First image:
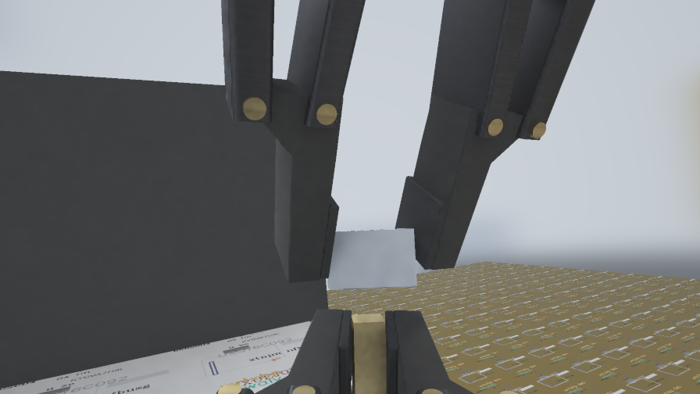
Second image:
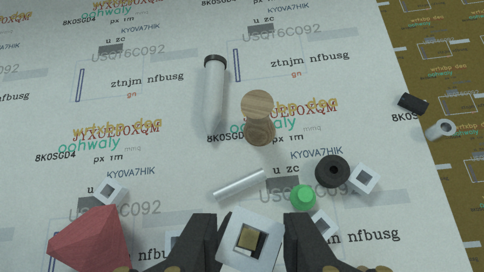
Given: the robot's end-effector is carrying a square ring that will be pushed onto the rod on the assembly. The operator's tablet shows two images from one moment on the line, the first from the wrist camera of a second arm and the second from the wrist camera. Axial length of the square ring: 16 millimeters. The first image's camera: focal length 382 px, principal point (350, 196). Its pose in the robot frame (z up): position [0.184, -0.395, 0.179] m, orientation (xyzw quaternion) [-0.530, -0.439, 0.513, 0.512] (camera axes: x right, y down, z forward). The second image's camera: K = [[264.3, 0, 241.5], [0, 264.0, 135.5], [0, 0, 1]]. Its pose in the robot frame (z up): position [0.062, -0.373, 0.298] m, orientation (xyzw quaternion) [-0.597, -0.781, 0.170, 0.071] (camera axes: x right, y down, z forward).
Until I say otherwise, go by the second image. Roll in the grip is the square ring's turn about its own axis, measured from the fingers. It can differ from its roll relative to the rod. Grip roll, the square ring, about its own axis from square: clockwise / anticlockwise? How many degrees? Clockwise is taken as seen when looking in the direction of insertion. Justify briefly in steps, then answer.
Across its leading end, its midline runs from (227, 231) to (274, 251)
Square in the fingers, that would run from (225, 241) to (275, 241)
So it's rolled about 22° clockwise
Answer: clockwise, 22°
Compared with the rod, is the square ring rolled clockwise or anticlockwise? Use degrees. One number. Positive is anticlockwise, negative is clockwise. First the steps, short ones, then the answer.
Across its leading end, its midline runs from (227, 231) to (274, 251)
Matched to the rod, that would run from (227, 234) to (275, 249)
So it's rolled about 6° clockwise
Answer: -6
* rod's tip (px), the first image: (367, 318)
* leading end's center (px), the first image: (370, 282)
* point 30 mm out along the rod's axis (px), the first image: (365, 219)
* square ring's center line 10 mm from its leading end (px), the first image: (369, 249)
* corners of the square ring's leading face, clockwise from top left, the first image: (332, 278), (405, 275), (417, 286), (327, 290)
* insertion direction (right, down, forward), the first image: [0.02, 1.00, -0.05]
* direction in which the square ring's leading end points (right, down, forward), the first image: [0.04, 1.00, -0.08]
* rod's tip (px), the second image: (248, 238)
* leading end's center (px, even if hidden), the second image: (250, 241)
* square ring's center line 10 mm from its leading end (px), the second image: (250, 242)
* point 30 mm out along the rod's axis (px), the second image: (248, 241)
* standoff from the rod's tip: 10.8 mm
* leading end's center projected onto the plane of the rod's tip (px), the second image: (250, 240)
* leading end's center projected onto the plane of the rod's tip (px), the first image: (371, 318)
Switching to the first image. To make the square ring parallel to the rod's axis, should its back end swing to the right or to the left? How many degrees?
right, 1°
